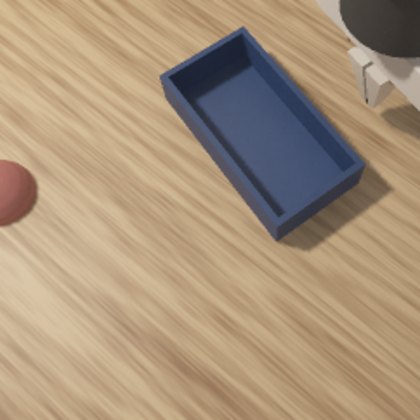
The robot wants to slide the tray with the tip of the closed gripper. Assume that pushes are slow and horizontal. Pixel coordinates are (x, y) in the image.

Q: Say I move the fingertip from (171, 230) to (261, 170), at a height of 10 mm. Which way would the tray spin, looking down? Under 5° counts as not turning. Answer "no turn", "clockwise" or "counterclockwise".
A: counterclockwise
